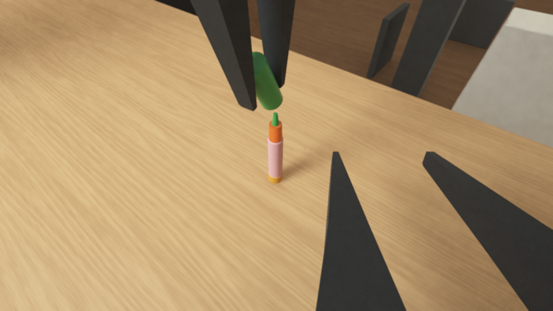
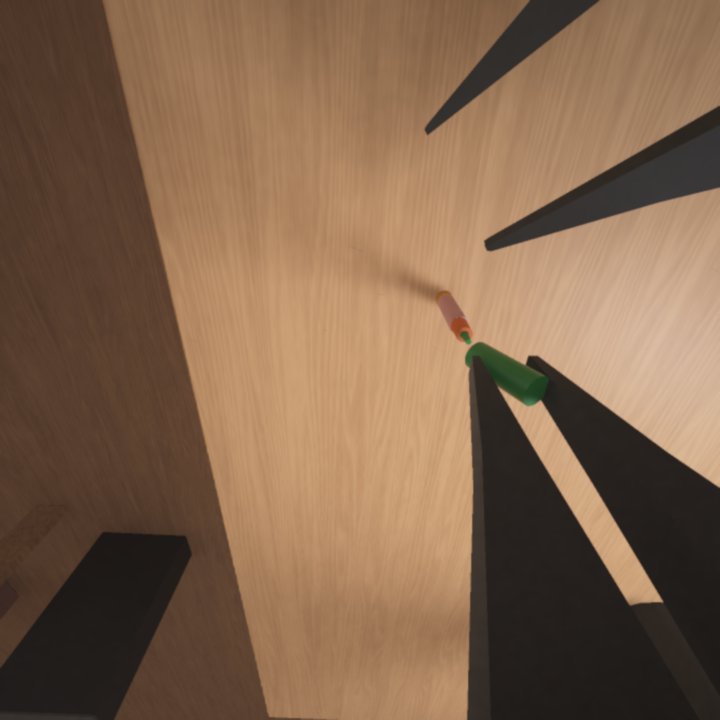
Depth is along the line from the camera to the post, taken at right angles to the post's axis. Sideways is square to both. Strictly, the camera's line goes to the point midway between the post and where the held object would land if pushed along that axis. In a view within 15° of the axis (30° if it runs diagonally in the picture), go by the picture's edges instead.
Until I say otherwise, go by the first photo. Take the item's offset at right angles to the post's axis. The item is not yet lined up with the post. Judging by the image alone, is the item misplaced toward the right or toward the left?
Toward the left
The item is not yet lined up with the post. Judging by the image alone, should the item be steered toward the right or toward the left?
Toward the right
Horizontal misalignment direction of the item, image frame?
left
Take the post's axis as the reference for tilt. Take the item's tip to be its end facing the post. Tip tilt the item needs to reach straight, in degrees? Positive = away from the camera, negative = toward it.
-22.6°
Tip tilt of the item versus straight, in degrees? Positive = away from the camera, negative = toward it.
+22.6°
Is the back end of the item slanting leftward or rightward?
It slants leftward.
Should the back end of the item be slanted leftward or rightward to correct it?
It should be slanted rightward.
